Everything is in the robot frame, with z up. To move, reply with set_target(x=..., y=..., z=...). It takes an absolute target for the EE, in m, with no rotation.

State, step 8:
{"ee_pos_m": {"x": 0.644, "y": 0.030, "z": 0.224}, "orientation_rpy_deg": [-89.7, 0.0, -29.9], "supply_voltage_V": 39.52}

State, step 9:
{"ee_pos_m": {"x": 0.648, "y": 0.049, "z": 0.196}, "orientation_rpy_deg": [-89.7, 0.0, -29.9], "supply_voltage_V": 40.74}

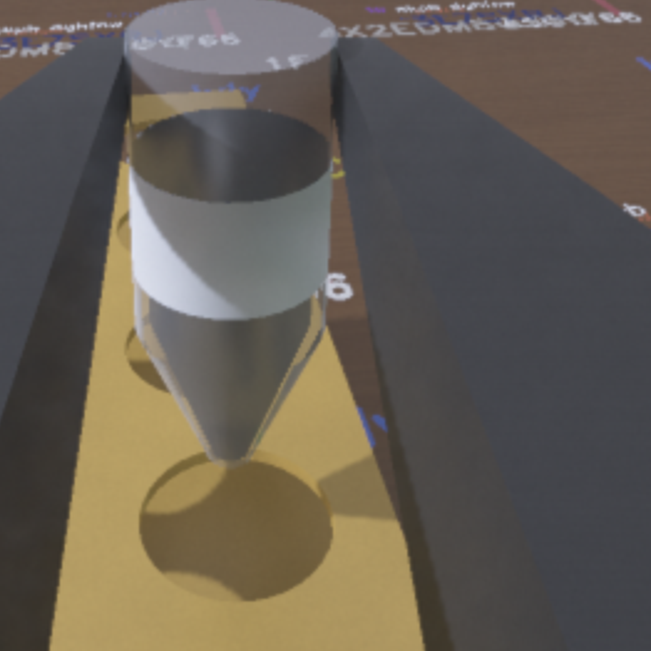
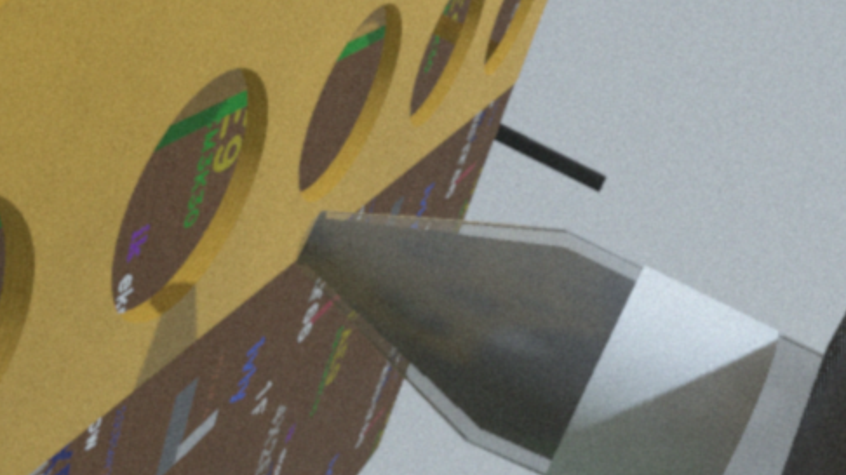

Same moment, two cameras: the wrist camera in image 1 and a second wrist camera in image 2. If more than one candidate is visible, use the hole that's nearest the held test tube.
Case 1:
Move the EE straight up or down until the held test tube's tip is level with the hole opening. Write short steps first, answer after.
Now at {"x": 0.648, "y": 0.049, "z": 0.196}
Move by {"x": 0.000, "y": 0.000, "z": -0.012}
x: 0.648 + 0.000 = 0.648
y: 0.049 + 0.000 = 0.049
z: 0.196 - 0.012 = 0.184
Answer: set_target(x=0.648, y=0.049, z=0.184)
